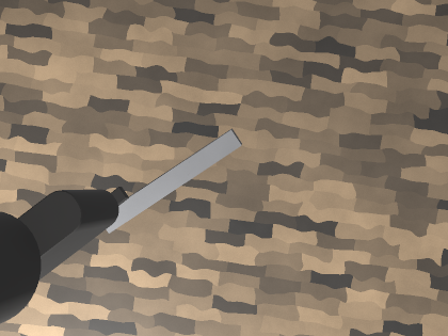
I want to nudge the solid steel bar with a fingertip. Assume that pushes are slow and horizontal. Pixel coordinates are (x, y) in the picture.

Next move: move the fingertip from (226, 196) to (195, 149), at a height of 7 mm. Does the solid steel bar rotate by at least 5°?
Yes.

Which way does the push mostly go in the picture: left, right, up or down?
up
